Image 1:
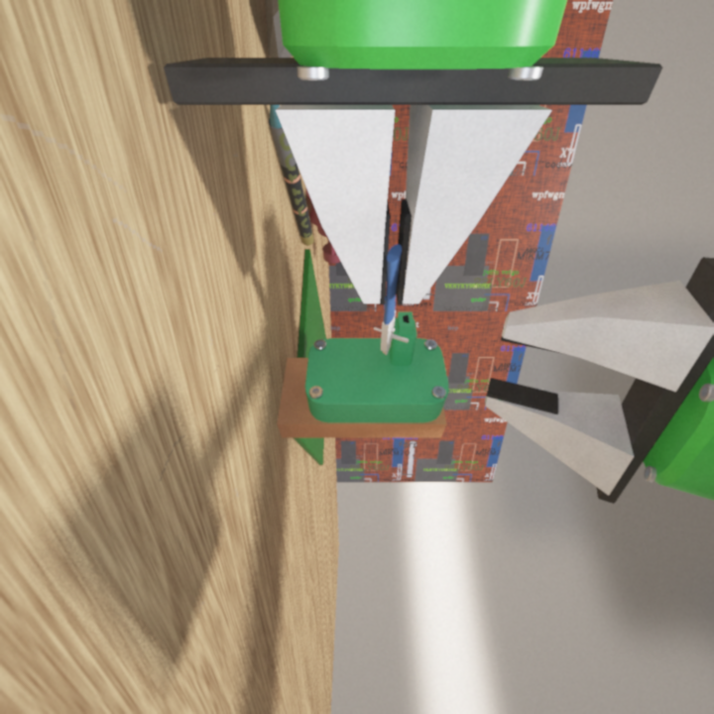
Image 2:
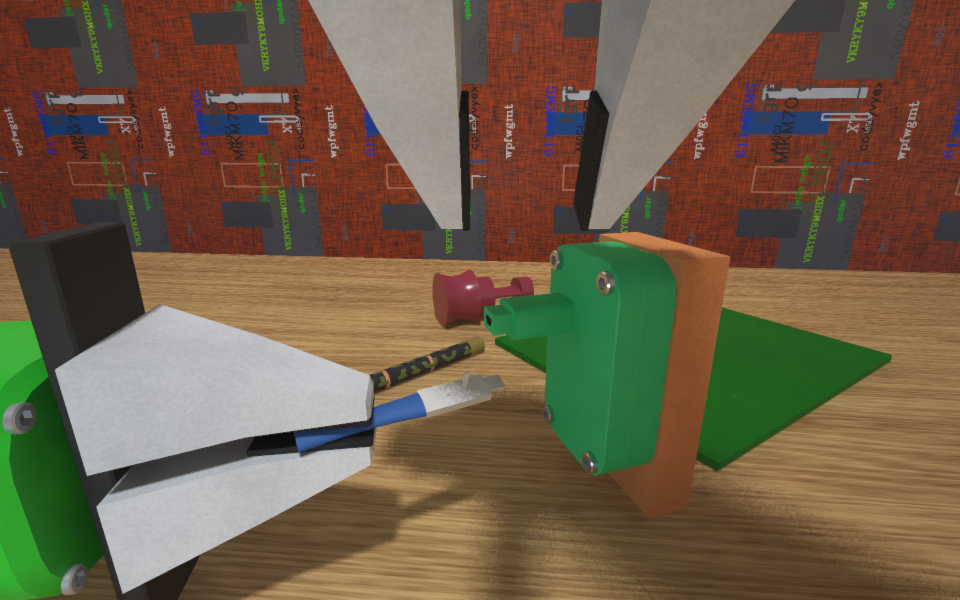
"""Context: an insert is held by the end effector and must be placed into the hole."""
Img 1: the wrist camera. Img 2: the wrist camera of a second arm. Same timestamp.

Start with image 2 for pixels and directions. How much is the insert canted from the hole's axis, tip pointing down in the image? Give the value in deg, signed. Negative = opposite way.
-6
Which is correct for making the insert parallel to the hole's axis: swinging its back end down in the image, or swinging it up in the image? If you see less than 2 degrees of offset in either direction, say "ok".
up
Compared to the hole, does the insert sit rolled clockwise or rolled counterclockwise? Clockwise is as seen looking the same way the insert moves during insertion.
clockwise
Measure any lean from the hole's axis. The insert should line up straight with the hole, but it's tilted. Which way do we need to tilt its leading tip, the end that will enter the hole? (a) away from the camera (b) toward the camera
b
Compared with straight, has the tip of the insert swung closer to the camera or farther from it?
farther
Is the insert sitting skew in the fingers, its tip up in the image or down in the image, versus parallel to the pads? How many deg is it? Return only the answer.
2 degrees up
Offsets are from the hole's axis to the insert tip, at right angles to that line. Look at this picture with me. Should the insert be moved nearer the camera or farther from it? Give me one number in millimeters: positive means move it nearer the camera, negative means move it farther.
-13.9 mm
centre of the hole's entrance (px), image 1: [405, 319]
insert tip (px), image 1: [386, 349]
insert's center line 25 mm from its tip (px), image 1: [389, 311]
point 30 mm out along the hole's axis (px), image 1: [414, 260]
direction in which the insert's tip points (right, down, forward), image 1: [0.03, 0.49, 0.87]
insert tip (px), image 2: [501, 382]
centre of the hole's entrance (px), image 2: [488, 320]
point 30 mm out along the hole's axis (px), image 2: [385, 331]
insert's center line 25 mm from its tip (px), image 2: [409, 407]
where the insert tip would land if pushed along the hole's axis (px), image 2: [512, 380]
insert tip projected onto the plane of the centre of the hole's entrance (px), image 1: [385, 355]
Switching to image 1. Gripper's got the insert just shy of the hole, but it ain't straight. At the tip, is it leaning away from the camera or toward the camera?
Away
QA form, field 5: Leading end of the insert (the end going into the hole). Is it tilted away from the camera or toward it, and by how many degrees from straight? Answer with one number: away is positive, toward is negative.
10°
